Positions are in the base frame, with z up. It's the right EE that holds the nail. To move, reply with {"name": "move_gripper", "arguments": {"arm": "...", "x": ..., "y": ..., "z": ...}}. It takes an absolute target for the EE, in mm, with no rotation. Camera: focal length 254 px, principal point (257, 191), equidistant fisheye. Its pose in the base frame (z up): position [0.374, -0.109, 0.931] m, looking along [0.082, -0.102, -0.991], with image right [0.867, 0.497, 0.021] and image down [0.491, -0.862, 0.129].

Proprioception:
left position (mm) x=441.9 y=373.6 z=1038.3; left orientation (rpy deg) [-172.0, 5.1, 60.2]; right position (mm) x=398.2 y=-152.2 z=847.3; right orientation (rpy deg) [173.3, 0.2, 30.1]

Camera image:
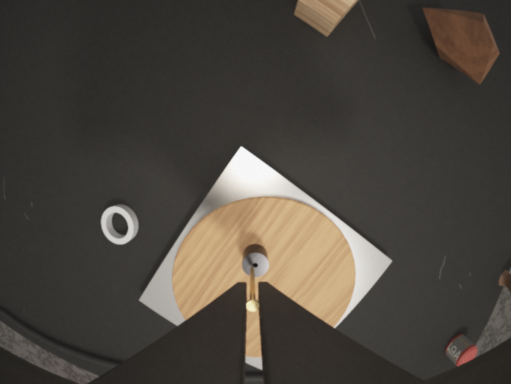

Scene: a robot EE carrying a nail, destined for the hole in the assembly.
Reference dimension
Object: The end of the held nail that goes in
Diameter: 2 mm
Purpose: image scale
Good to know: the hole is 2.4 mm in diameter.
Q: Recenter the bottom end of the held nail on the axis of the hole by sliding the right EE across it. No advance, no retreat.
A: {"name": "move_gripper", "arguments": {"arm": "right", "x": 399.2, "y": -151.0, "z": 847.3}}

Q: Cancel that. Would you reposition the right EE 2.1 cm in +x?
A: {"name": "move_gripper", "arguments": {"arm": "right", "x": 419.2, "y": -152.2, "z": 847.3}}
